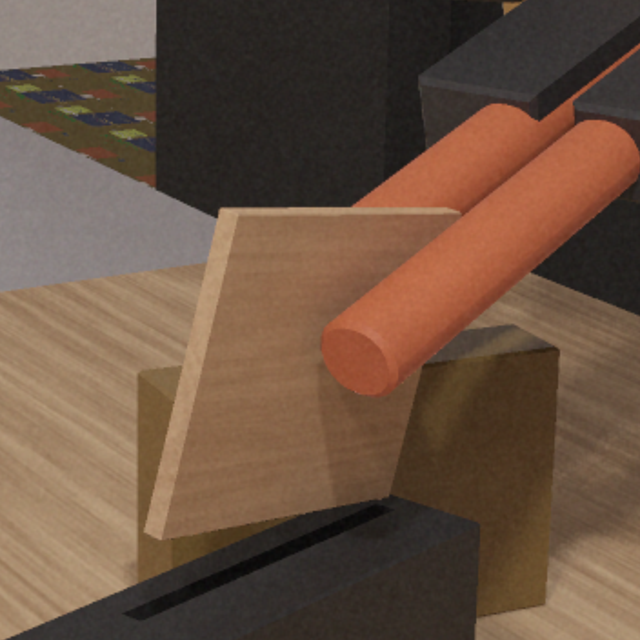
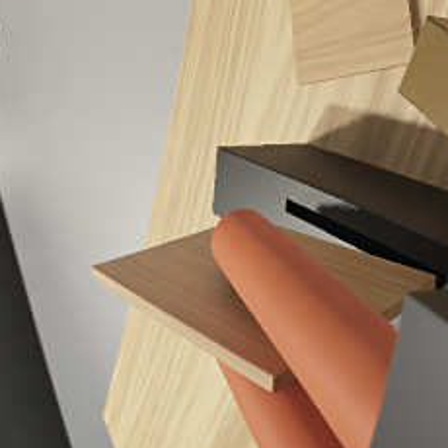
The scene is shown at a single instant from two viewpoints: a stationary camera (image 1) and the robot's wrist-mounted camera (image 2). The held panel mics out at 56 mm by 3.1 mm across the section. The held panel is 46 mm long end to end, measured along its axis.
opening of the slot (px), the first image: (266, 558)
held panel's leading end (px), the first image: (274, 514)
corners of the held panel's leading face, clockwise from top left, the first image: (143, 533), (372, 490), (388, 497), (160, 541)
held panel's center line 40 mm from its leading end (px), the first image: (338, 252)
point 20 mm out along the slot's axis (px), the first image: (268, 430)
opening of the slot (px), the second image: (354, 238)
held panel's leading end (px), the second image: (330, 248)
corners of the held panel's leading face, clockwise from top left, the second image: (247, 215), (436, 275), (435, 289), (248, 226)
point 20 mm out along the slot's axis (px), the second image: (287, 249)
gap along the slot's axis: 7.3 mm
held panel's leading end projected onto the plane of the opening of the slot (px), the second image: (354, 244)
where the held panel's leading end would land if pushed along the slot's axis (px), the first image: (273, 561)
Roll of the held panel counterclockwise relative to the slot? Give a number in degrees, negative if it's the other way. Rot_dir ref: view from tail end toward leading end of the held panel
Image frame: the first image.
3
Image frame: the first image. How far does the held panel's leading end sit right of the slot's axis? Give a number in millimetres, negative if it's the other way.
1.0
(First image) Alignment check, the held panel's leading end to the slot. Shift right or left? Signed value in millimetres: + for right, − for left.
-1.0
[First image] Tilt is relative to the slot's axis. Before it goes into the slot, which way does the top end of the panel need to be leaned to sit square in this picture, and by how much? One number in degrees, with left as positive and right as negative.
12°
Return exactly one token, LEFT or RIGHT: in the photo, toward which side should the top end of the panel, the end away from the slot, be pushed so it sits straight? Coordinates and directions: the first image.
LEFT
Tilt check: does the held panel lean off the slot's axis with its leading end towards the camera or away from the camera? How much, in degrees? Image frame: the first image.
towards, 4°
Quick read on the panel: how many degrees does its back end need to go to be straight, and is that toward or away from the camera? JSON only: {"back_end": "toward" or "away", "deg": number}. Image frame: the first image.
{"back_end": "toward", "deg": 4}
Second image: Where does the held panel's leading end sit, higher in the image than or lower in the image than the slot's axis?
lower
